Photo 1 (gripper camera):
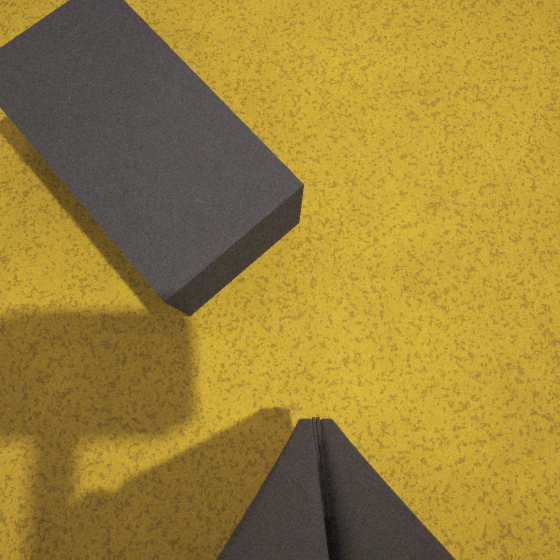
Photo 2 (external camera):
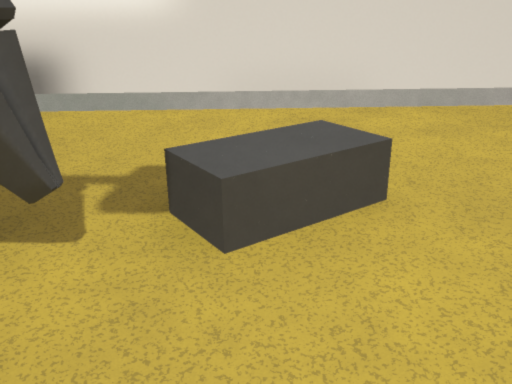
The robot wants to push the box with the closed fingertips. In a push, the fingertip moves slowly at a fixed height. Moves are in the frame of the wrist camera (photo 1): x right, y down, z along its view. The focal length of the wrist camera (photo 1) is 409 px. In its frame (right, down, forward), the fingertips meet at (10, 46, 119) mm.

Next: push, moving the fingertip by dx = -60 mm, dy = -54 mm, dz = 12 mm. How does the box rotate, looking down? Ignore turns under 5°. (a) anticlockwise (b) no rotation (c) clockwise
c

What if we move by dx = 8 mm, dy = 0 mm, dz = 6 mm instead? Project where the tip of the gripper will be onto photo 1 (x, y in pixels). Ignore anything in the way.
(339, 429)

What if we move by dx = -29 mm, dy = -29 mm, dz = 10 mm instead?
(220, 333)

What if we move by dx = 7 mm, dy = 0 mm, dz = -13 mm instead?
(346, 455)

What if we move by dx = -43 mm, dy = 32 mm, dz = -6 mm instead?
(160, 558)

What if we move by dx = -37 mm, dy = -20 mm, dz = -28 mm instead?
(159, 394)

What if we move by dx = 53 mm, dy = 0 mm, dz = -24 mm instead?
(549, 475)
